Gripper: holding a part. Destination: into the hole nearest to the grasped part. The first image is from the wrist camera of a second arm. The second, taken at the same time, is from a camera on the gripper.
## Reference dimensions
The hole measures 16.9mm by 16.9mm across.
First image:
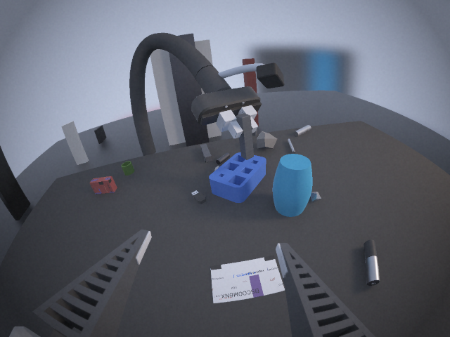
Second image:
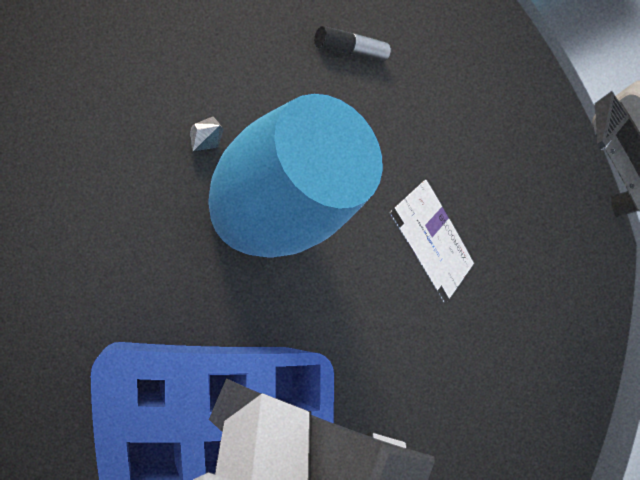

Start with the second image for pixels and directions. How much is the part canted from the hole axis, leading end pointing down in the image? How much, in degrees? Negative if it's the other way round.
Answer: 0
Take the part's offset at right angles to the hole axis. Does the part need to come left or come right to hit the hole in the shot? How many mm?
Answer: Right, 4 mm
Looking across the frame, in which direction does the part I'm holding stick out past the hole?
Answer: To the left.
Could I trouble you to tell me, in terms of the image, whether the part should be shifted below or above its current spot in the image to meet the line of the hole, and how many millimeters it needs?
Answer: Below, 1 mm
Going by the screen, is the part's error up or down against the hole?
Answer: The error is up on the screen.
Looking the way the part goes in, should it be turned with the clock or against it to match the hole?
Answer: Against it
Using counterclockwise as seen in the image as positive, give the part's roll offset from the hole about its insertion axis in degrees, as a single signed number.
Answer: -25
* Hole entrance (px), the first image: (246, 170)
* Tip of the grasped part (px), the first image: (247, 157)
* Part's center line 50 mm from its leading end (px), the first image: (245, 132)
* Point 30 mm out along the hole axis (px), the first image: (245, 156)
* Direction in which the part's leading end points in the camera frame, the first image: [0.15, 0.80, 0.58]
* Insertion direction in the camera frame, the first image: [0.11, 0.84, 0.53]
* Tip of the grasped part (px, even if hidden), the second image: (236, 406)
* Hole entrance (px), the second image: (228, 393)
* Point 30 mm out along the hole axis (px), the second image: (250, 410)
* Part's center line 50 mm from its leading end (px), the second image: (309, 449)
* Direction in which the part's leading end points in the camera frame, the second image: [-0.56, 0.18, 0.81]
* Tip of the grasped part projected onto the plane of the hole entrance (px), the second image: (219, 391)
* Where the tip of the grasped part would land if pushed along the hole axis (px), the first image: (248, 169)
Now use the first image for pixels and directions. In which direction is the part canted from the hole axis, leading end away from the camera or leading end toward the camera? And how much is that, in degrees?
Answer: Away, 4°
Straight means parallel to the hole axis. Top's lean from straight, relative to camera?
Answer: 4° toward the camera.
